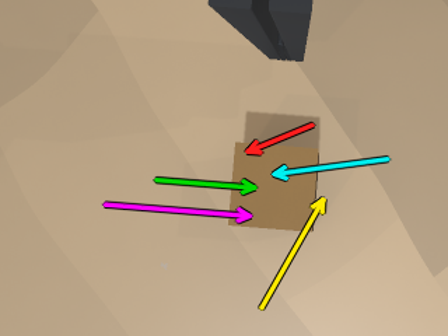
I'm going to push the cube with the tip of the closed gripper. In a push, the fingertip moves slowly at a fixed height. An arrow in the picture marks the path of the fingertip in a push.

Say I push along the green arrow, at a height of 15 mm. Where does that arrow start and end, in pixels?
From (156, 180) to (254, 187)

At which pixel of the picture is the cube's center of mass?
(277, 189)

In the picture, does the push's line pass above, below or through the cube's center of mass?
Through it

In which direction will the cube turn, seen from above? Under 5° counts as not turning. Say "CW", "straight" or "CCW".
straight
